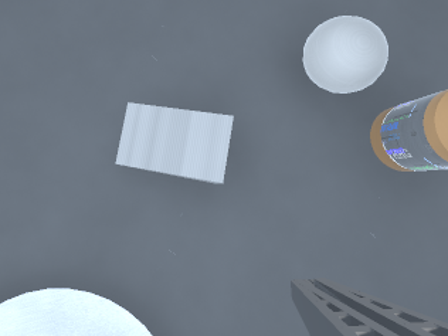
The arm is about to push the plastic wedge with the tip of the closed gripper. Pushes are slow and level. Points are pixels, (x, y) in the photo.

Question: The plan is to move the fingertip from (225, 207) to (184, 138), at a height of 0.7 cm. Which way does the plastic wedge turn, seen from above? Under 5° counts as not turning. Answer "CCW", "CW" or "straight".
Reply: CCW
